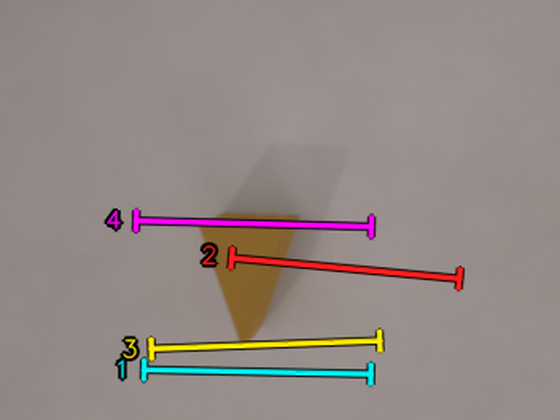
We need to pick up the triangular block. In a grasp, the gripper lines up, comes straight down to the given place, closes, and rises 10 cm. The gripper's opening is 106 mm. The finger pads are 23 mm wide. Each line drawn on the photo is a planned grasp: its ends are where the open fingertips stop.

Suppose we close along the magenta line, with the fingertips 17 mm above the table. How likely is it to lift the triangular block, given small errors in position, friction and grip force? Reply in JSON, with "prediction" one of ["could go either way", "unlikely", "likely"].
{"prediction": "likely"}
